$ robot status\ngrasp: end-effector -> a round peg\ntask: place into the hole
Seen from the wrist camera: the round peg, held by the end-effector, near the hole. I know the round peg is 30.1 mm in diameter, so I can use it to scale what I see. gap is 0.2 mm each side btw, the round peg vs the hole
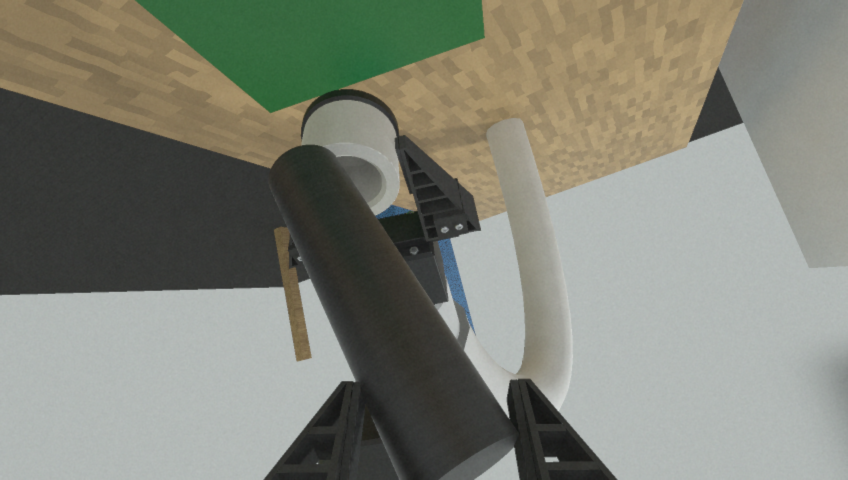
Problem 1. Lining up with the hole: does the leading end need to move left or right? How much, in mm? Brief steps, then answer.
Leading end at [306, 176], hole at [348, 185]
Gap along the axis ≈ 8.4 mm
Pushed straight in, it lands at [307, 163]
Its miss has a component of 42.7 px left
Scale that way ≈ 2.33 px/mm
Offset = 42.7 / 2.33 = 18.3 mm
So: Right, 18.3 mm
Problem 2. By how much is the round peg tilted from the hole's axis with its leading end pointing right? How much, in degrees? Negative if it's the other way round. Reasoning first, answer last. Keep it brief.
Leading end at [306, 176]
50 mm back along its center line: [350, 258]
If it were straight, that would be at [291, 274]
The difference has a component of 57.9 px right
At about 3.02 px/mm, that's 57.9 / 3.02 = 19.2 mm
Its tail end leans asin(19.2 / 50) = 23° that way, so its leading end points left
So: -23
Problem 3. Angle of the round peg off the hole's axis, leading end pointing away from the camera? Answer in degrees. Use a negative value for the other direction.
7
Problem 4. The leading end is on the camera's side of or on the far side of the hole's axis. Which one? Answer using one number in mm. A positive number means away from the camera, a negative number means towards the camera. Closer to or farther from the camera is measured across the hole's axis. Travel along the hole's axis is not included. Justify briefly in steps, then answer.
Leading end at [306, 176], hole at [348, 185]
Gap along the axis ≈ 8.4 mm
Pushed straight in, it lands at [307, 163]
Its miss has a component of 16.4 px towards the camera
Scale that way ≈ 1.73 px/mm
Offset = 16.4 / 1.73 = 9.5 mm
So: -9.5
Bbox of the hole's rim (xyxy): [314, 159, 382, 209]
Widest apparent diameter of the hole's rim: 68 px
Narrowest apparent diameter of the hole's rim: 50 px
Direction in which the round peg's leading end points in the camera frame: [-0.48, -0.65, 0.59]
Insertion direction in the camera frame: [-0.09, -0.76, 0.65]
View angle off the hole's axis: 42 degrees
